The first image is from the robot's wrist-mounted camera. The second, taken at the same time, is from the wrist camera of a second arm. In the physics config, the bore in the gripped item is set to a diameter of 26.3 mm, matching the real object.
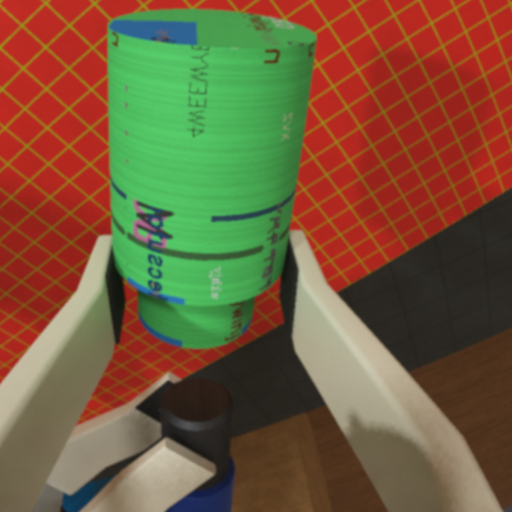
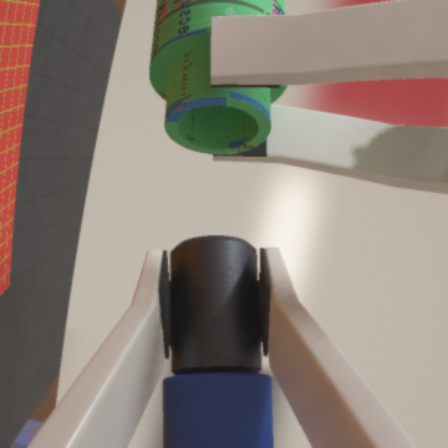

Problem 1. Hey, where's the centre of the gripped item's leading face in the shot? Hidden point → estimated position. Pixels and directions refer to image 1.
x=195, y=310
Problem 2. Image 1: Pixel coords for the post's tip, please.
x=196, y=399
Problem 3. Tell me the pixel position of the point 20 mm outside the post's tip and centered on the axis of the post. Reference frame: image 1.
x=196, y=355
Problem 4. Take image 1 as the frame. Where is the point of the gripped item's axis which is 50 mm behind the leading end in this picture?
x=204, y=153
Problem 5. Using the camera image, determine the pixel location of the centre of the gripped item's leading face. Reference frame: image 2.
x=217, y=128
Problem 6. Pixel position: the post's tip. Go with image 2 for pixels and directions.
x=213, y=247
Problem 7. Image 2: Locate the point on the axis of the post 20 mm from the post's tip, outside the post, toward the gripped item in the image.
x=211, y=185
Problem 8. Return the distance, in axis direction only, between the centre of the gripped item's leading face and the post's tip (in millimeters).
40 mm
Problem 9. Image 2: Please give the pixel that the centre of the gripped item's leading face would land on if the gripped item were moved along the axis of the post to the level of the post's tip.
x=221, y=246
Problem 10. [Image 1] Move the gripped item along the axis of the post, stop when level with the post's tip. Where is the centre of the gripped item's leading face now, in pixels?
x=194, y=404
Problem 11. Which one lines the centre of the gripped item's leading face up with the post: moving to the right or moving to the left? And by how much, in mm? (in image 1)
right, 1 mm
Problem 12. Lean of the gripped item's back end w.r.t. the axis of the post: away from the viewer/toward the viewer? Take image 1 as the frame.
toward
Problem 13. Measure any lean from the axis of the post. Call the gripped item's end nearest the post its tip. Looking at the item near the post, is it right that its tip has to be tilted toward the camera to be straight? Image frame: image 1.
Yes
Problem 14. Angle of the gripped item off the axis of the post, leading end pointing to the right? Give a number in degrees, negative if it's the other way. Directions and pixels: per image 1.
-3
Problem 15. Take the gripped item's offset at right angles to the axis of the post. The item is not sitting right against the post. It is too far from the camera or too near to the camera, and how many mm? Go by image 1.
Too near to the camera, by 2 mm.
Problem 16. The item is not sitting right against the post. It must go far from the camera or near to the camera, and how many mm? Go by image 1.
Far from the camera, by 2 mm.
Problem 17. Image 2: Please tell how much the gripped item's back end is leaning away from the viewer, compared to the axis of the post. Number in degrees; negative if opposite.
3
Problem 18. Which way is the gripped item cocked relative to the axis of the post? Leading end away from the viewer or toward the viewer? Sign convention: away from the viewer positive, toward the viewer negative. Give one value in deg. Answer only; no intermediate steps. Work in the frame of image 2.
-3
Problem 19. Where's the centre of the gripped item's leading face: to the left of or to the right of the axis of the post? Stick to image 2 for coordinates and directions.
right
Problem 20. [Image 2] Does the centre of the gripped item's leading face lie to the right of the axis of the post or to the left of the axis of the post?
right
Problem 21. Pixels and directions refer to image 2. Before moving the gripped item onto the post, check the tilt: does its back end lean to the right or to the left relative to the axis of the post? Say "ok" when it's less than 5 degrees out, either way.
ok
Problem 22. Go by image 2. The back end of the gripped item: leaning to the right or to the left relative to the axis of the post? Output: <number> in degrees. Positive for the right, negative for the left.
3
